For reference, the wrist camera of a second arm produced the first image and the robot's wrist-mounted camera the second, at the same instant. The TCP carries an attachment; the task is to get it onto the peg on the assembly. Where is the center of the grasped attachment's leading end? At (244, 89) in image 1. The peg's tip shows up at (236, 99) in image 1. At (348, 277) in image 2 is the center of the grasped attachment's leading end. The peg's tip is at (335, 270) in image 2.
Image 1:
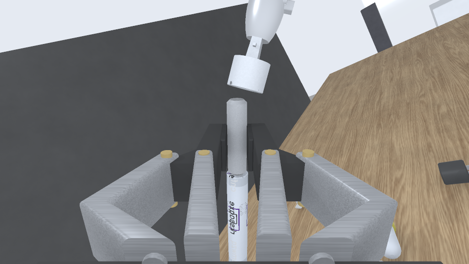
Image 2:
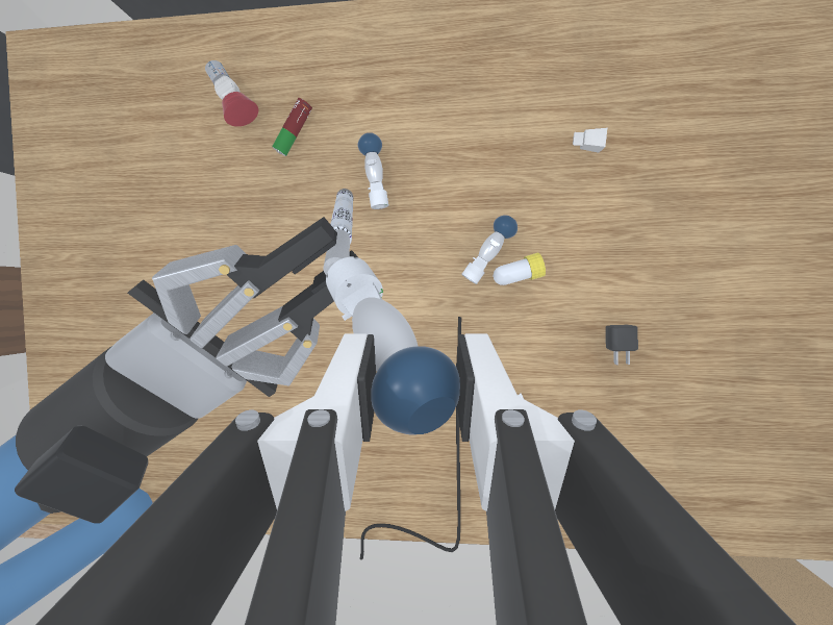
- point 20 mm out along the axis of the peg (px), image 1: (236, 62)
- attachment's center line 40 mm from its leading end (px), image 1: (263, 16)
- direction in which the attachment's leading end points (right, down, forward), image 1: [-0.25, 0.96, 0.15]
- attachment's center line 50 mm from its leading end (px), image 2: (389, 345)
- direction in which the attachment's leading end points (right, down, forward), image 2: [-0.43, -0.55, 0.72]
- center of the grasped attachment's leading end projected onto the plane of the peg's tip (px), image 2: (348, 273)
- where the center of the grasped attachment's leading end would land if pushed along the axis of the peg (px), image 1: (244, 97)
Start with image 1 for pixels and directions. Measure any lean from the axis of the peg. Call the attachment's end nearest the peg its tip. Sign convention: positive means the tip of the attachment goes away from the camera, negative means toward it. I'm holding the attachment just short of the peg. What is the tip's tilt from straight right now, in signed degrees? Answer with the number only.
-11
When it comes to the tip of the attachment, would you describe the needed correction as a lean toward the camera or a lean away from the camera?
Away
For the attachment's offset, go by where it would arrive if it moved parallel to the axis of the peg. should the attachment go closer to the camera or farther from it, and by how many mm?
closer to the camera, 4 mm
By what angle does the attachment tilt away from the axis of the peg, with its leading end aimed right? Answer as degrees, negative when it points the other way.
-15
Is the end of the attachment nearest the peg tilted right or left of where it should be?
left
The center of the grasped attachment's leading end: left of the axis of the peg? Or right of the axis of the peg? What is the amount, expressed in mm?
right, 5 mm
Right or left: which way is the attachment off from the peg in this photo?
It's off to the right.
